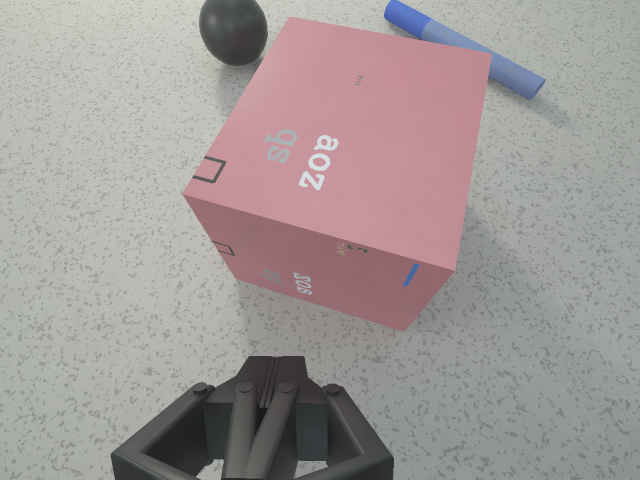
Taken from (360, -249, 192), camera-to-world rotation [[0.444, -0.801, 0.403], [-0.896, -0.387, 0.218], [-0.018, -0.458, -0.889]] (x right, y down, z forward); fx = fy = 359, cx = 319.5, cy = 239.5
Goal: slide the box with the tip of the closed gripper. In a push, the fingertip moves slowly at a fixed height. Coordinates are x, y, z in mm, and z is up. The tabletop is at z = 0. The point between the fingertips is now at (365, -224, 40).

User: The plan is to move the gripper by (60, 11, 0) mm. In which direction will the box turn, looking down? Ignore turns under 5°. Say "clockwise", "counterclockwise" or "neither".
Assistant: neither

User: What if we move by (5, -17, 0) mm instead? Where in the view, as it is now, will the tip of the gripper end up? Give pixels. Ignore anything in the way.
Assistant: (321, 390)

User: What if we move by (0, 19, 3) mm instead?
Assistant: (236, 358)
